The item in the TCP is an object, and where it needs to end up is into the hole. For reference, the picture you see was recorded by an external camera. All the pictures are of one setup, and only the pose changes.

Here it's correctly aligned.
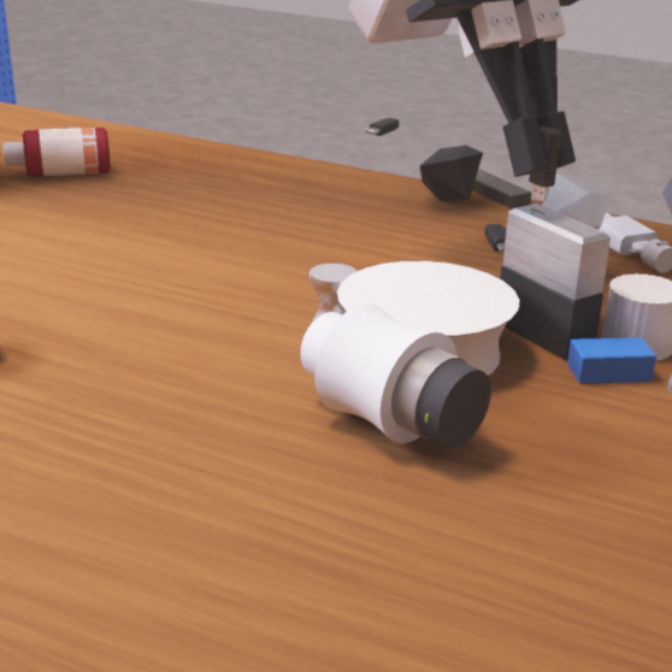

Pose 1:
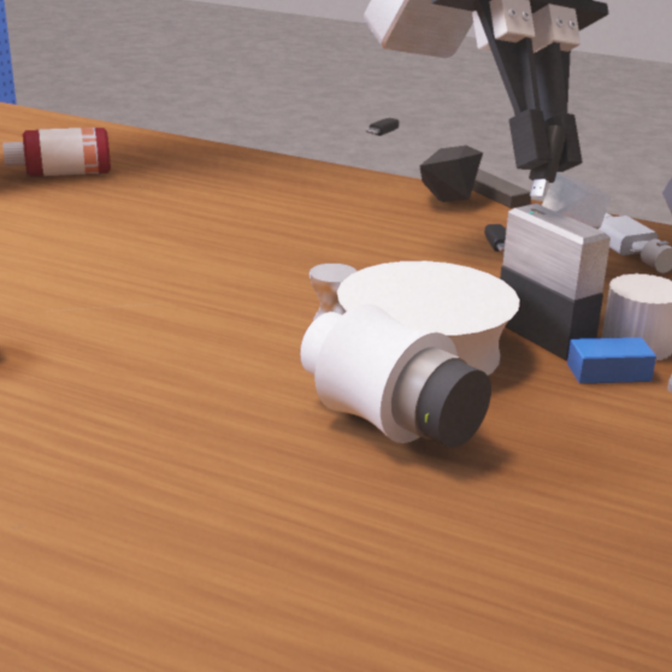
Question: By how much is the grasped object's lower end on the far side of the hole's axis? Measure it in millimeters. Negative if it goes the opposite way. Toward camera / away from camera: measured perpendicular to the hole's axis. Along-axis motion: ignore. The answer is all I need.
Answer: -3.4
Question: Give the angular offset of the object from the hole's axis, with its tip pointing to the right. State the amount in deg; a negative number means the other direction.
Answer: -7.0
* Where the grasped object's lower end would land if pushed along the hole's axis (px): (535, 214)
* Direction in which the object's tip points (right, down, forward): [-0.24, 0.97, 0.02]
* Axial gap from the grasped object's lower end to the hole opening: 8.1 mm

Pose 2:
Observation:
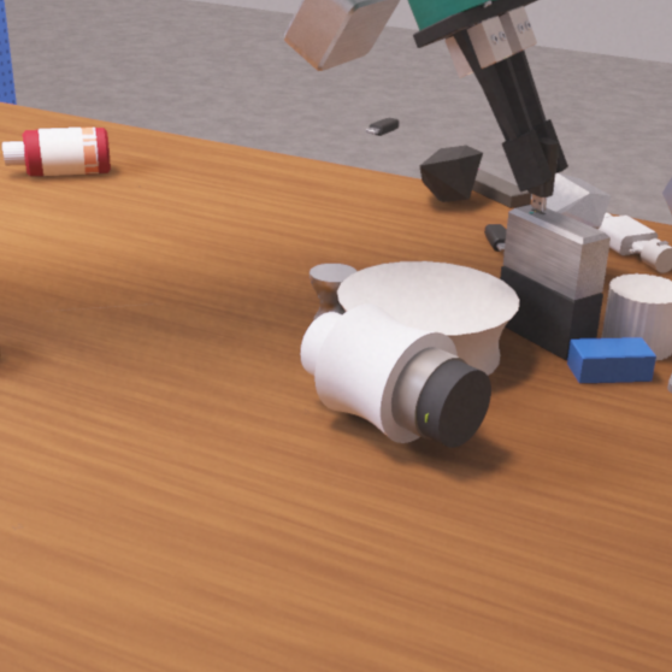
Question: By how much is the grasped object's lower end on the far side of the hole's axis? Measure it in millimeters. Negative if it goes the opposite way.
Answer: 0.0
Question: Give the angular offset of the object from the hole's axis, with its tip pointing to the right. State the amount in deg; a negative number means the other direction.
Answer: 0.2
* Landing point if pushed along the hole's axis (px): (538, 211)
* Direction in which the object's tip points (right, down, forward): [-0.03, 0.86, 0.51]
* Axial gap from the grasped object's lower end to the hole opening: 1.3 mm

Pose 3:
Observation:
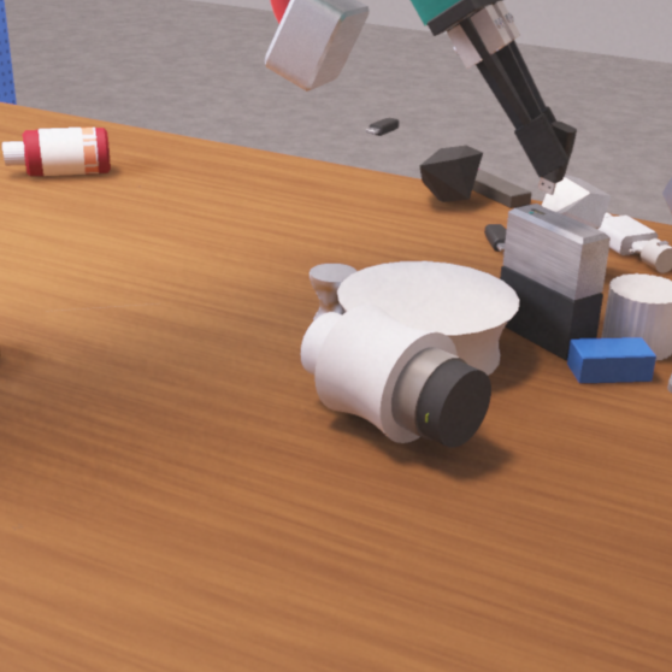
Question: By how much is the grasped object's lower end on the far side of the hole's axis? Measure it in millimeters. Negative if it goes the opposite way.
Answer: -2.1
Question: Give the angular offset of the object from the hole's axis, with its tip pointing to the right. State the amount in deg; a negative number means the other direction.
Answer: -8.4
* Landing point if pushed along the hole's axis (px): (543, 213)
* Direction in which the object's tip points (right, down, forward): [-0.15, 0.77, 0.62]
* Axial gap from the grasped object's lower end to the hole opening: 10.0 mm

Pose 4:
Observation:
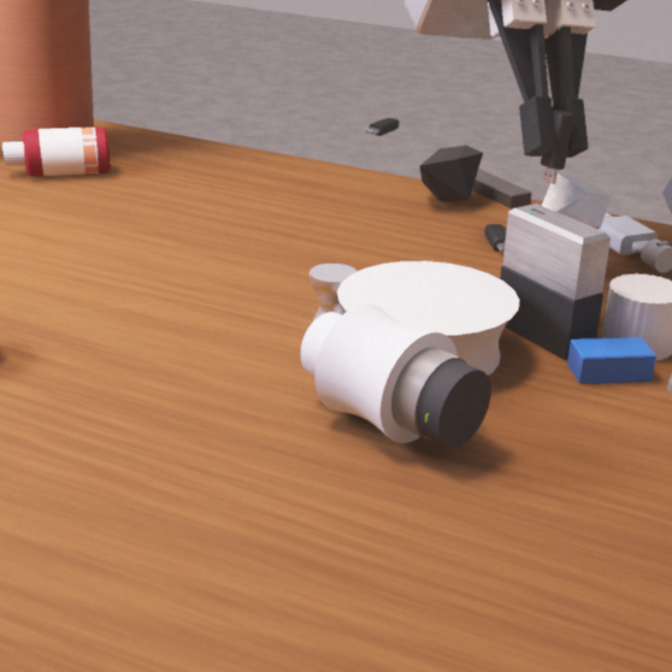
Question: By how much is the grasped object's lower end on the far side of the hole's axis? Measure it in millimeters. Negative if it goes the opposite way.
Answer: 8.1
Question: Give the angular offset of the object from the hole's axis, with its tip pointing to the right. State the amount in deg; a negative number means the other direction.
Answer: -3.4
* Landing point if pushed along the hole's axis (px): (546, 206)
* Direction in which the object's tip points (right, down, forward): [-0.11, 0.91, 0.41]
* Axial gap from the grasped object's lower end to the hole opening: 11.0 mm

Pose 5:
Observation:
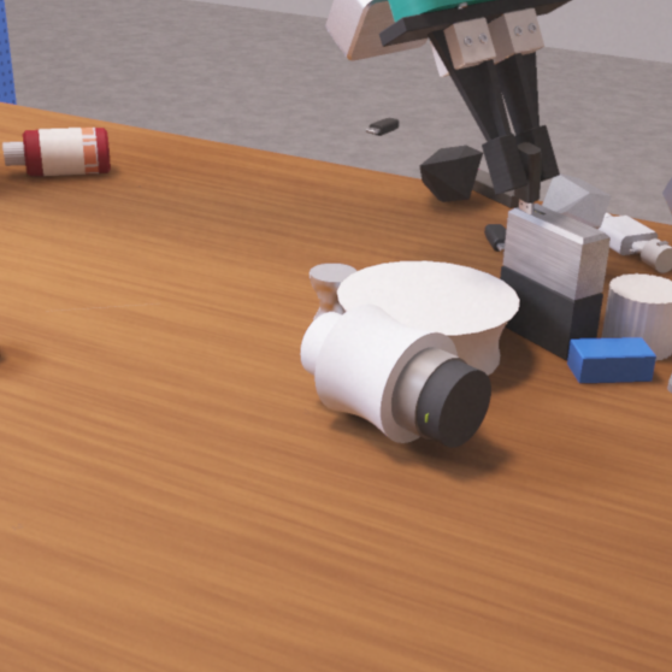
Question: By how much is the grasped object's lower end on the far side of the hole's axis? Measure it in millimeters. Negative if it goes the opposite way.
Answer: -3.7
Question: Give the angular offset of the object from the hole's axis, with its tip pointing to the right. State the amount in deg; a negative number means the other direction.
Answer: 3.9
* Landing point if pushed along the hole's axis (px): (526, 213)
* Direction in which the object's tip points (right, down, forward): [0.07, 0.74, 0.67]
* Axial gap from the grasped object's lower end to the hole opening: 1.1 mm

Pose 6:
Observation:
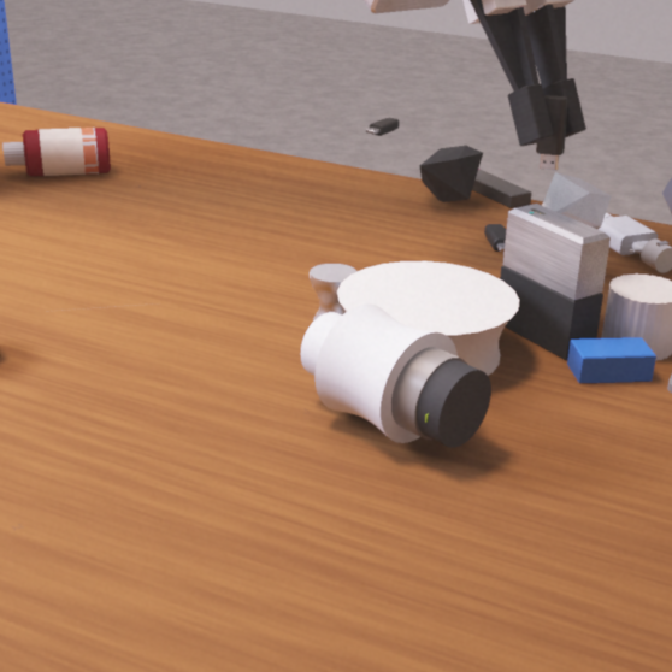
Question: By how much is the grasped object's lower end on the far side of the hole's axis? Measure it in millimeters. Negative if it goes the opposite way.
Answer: -0.5
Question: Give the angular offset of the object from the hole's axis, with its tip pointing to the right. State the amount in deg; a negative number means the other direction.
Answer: 2.6
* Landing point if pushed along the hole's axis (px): (543, 212)
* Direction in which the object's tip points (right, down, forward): [0.00, 0.89, 0.45]
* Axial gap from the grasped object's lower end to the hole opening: 19.6 mm

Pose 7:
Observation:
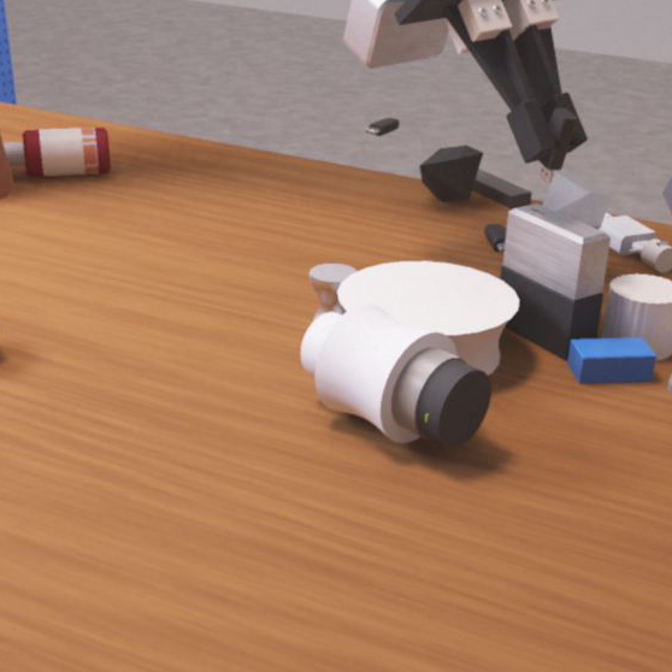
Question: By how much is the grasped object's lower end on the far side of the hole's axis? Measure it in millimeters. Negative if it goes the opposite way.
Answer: -1.1
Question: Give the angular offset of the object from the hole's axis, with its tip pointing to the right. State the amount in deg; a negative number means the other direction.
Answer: -10.2
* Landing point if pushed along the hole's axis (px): (540, 212)
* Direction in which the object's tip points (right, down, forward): [-0.19, 0.77, 0.61]
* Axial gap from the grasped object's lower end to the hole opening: 15.2 mm
